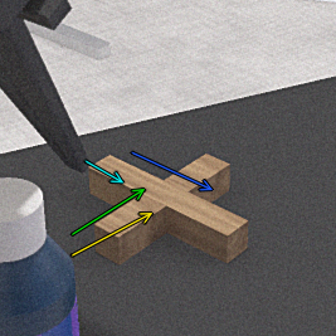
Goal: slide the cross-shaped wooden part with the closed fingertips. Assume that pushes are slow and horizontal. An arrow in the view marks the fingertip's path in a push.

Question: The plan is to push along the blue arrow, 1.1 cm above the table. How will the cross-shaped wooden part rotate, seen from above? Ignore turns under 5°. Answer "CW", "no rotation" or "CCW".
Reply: CW

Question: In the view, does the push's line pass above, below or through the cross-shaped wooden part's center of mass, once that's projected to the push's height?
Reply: Above it
